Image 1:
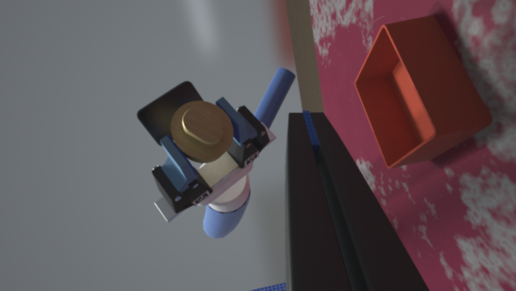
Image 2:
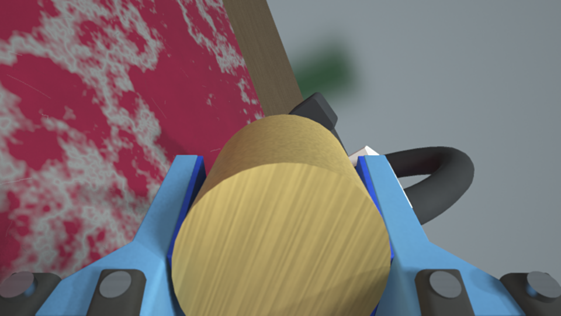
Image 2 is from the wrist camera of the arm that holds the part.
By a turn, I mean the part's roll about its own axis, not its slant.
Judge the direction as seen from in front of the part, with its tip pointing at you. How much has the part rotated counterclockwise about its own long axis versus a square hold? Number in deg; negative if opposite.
19.9
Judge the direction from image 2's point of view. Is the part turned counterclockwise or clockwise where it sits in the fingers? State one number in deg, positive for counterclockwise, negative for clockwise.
-19.9
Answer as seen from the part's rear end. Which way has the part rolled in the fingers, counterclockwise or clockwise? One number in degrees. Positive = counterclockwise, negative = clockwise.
-19.9
